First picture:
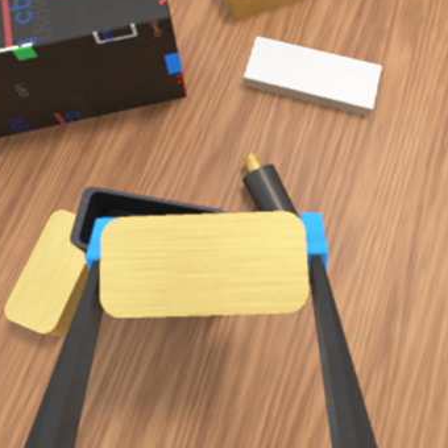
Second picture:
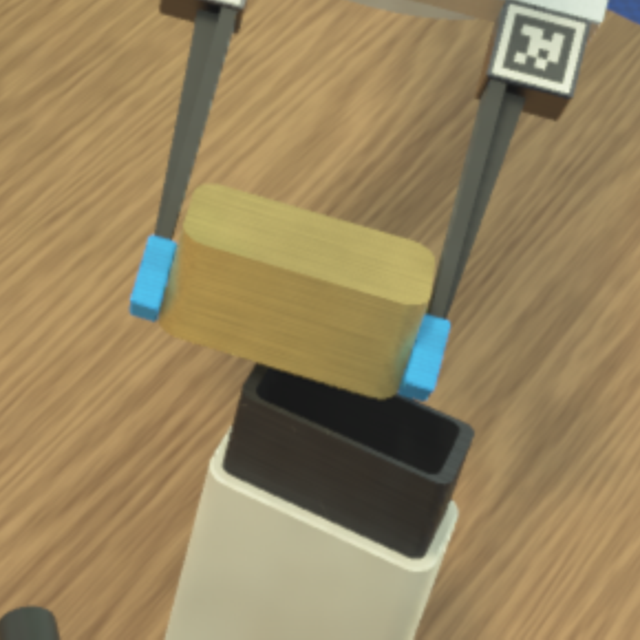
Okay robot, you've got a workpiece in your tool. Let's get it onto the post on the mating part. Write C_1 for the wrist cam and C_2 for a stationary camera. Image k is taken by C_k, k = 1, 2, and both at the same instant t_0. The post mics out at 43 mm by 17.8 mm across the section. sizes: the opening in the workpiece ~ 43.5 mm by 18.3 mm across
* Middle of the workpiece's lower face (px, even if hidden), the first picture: (210, 262)
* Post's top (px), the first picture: (148, 227)
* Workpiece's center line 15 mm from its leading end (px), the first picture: (205, 263)
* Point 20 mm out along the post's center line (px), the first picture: (136, 209)
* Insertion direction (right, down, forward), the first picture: [0.02, 0.38, 0.93]
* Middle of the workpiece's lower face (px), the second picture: (280, 335)
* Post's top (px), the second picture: (357, 410)
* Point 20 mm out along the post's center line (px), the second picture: (379, 339)
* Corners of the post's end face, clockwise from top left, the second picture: (271, 337), (478, 427), (448, 488), (237, 393)
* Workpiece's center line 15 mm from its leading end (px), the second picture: (299, 274)
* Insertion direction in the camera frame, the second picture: [-0.08, 0.77, 0.63]
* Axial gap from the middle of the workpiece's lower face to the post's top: 3 mm
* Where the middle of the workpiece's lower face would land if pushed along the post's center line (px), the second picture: (277, 347)
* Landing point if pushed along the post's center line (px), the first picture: (211, 264)
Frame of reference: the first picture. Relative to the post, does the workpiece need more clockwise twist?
Yes.
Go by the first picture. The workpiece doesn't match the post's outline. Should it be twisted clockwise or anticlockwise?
clockwise
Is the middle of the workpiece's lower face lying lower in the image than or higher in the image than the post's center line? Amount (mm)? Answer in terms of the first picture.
10 mm lower
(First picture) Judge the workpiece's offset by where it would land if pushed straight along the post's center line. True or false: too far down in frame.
True
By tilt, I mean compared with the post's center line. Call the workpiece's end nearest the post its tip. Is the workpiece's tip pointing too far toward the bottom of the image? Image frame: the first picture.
No
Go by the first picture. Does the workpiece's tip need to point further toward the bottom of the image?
Yes
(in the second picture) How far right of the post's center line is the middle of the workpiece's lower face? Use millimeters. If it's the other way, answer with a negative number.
-18
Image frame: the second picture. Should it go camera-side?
Yes.
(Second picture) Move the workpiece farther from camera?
No
